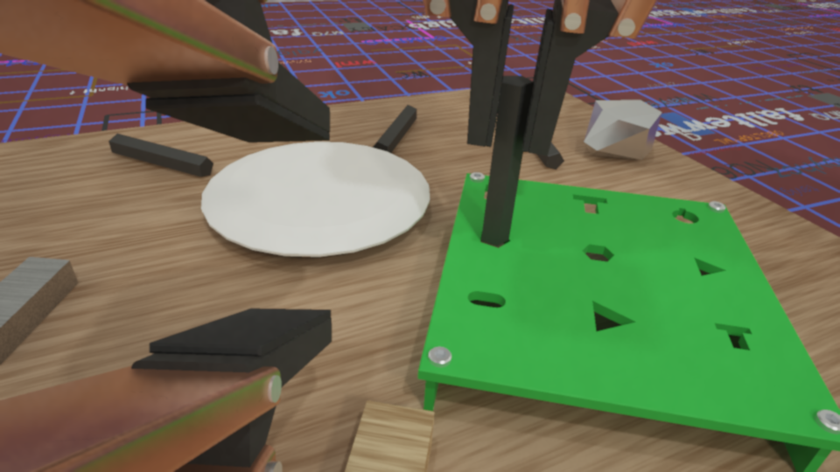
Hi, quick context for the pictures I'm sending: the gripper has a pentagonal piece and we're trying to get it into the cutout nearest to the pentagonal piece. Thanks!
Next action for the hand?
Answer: It's lined up and straight, so guide it straight in.
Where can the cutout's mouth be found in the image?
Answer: (494, 238)
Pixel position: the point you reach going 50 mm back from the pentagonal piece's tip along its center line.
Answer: (511, 118)
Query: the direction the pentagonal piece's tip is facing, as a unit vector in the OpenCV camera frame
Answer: [-0.04, 0.83, 0.56]
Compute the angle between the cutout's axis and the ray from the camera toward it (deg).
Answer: 57°
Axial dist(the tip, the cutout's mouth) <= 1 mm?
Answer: yes
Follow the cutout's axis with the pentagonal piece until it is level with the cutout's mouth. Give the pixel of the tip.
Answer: (493, 238)
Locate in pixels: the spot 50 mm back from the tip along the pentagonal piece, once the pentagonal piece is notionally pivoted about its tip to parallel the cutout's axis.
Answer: (511, 118)
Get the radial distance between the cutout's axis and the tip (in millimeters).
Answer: 0 mm
